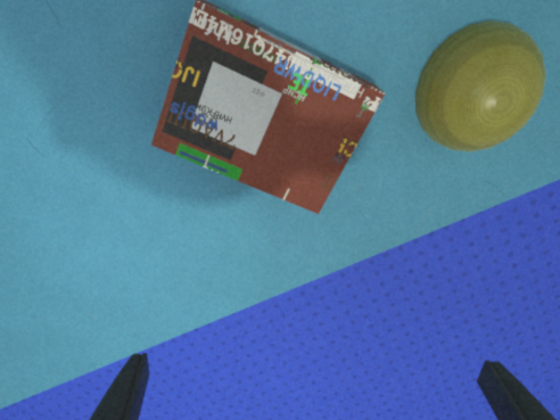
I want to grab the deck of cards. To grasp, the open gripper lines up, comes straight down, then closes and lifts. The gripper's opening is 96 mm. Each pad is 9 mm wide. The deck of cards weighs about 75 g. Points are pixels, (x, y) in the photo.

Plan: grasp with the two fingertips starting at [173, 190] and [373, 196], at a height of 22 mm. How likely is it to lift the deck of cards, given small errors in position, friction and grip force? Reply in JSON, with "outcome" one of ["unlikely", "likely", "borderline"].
{"outcome": "unlikely"}
